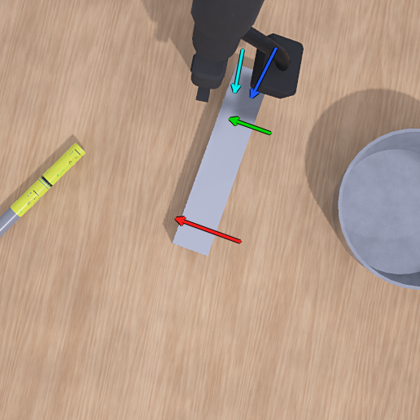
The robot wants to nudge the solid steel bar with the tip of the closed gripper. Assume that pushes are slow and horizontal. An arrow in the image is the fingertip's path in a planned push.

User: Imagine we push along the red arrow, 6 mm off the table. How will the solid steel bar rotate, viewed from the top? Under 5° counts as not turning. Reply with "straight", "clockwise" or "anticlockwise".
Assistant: clockwise
